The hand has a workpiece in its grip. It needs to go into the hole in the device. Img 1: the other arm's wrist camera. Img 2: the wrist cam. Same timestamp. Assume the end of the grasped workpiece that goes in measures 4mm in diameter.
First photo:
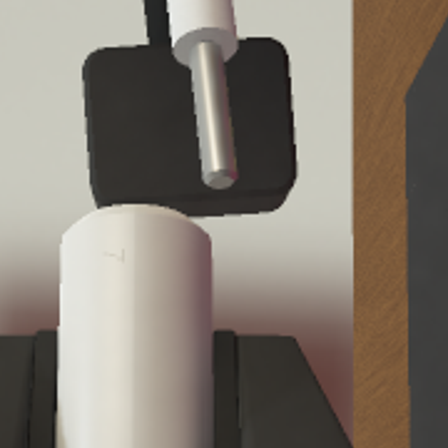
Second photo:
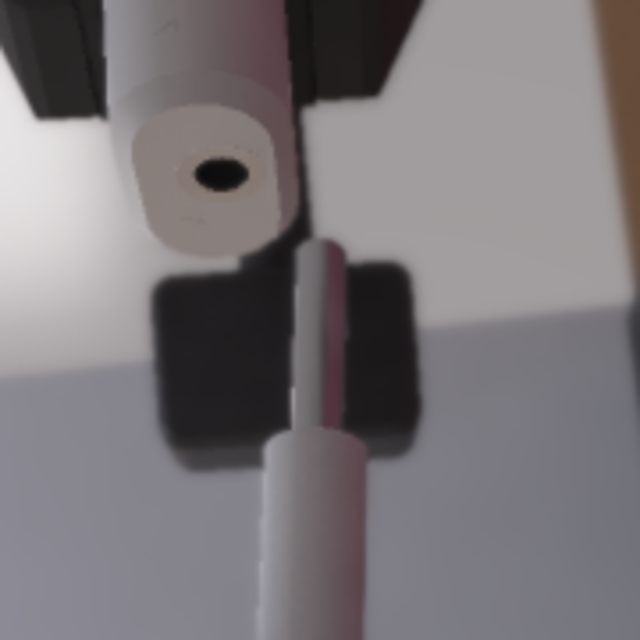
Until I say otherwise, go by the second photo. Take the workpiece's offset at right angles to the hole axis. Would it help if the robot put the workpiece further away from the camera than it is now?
Yes

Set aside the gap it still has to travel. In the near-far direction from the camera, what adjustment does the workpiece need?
Move it farther from the camera.

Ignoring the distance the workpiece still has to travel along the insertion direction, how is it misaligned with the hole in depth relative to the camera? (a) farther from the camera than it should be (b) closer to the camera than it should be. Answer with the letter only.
b

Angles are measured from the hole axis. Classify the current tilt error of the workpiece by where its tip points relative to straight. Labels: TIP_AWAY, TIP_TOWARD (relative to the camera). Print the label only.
TIP_AWAY

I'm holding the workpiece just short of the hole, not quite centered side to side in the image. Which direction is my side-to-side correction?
Leftward.

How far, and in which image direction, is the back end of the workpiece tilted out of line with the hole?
5° to the left
